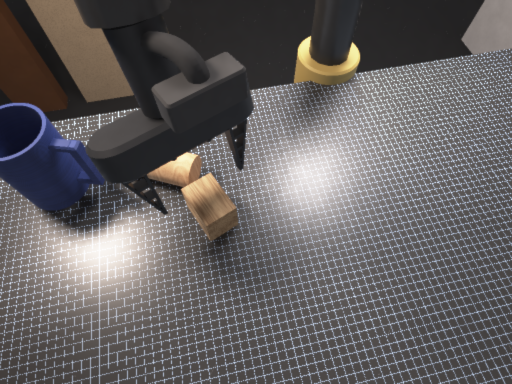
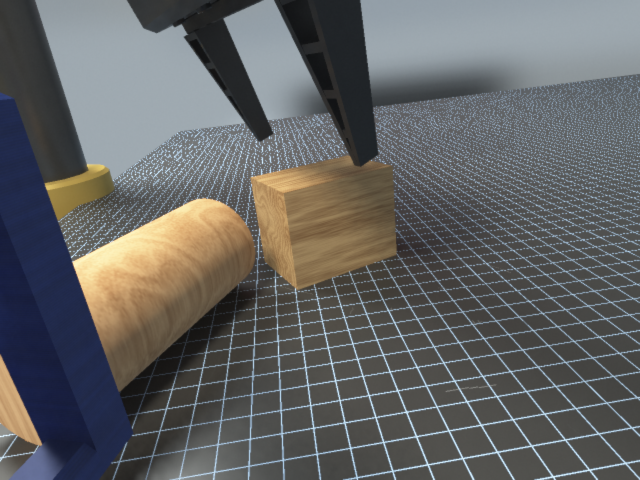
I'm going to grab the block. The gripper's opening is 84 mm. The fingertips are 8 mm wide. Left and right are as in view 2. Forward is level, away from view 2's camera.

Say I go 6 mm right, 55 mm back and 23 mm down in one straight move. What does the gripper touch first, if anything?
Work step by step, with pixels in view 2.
Path of the gripper's tip: [306, 146] to [327, 248]
Height above the table: 54 mm to 30 mm
After 29 mm, a finger hits the block at [262, 175].
Answer: The block
